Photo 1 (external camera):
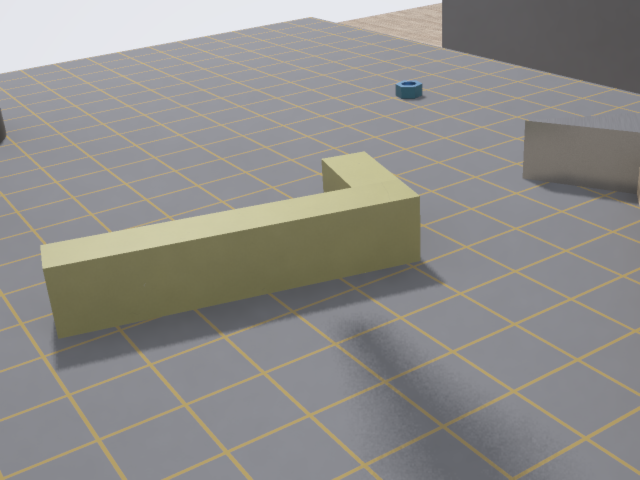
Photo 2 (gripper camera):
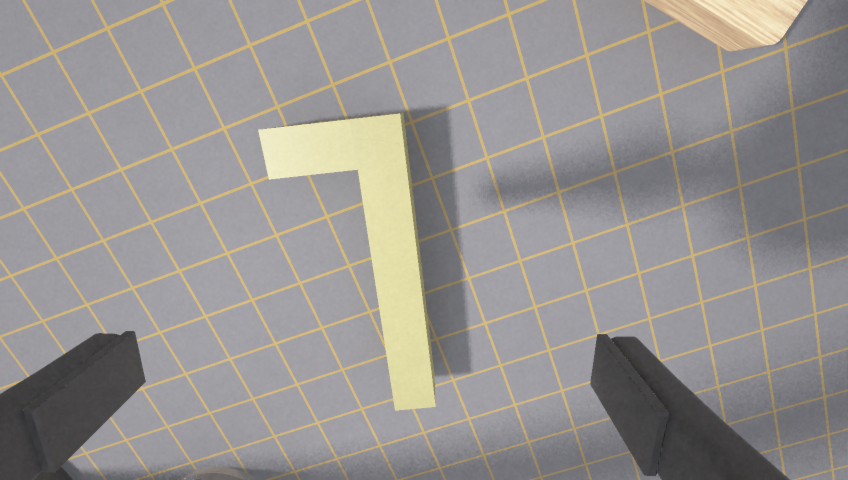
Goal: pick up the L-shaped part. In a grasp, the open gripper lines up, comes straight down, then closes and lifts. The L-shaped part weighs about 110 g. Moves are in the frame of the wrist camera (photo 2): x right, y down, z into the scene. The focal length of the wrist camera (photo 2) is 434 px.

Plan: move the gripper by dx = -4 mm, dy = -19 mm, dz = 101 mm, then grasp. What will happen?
The fingers miss it, and close on air.

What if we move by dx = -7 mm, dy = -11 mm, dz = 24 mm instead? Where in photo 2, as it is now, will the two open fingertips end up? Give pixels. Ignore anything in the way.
(172, 294) and (534, 296)

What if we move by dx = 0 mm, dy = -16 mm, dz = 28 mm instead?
(204, 274) and (555, 276)

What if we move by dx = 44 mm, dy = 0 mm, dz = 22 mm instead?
(353, 334) and (720, 336)

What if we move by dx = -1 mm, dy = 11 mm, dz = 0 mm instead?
(136, 403) and (587, 406)
